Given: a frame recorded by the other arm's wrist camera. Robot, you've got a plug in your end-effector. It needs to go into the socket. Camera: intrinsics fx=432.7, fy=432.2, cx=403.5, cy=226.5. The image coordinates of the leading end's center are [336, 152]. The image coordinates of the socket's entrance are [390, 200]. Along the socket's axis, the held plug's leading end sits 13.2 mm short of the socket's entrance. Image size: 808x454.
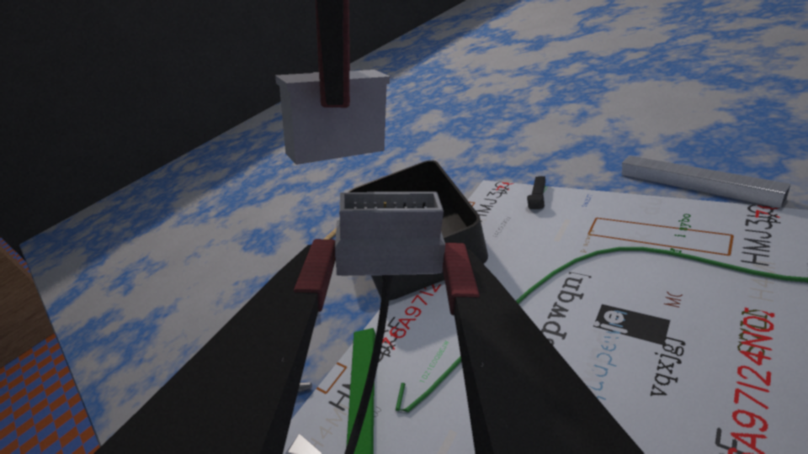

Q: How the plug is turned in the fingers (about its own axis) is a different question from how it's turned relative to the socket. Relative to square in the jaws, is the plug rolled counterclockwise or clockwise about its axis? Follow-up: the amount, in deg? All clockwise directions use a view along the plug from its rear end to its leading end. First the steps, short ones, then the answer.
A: Across its leading end, its midline runs from [290, 159] to [377, 146]
Square in the fingers, that would run from [288, 152] to [383, 153]
So it's rolled about 25° counterclockwise
=> 25 degrees counterclockwise

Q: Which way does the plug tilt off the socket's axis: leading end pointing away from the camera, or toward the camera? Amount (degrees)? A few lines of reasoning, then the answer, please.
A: If it were straight, the plug would be seen about 67° from end-on
It's seen about 69° from end-on
Its rear end leans 69 - 67 = 2° away from the camera, so its leading end points toward the camera
=> 2 degrees toward

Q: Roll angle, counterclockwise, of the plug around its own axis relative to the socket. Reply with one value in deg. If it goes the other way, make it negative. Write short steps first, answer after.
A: Across its leading end, its midline runs from [290, 159] to [377, 146]
Matched to the socket, that would run from [288, 152] to [383, 153]
So it's rolled about 25° counterclockwise
=> 25

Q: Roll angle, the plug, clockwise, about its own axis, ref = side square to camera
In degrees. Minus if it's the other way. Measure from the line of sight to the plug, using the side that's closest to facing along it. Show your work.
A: Across its leading end, its midline runs from [290, 159] to [377, 146]
Square to the camera, that would run from [288, 152] to [382, 153]
So it's rolled about 23° counterclockwise
=> -23

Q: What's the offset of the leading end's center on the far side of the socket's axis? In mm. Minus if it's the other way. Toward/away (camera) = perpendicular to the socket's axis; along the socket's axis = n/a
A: 4.4

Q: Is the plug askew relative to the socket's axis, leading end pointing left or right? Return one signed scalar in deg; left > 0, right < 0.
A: 0
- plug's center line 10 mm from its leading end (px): [335, 118]
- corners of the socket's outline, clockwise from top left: [344, 193], [433, 193], [438, 208], [343, 208]
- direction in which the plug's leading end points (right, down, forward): [-0.06, 0.86, 0.51]
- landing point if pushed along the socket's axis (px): [337, 193]
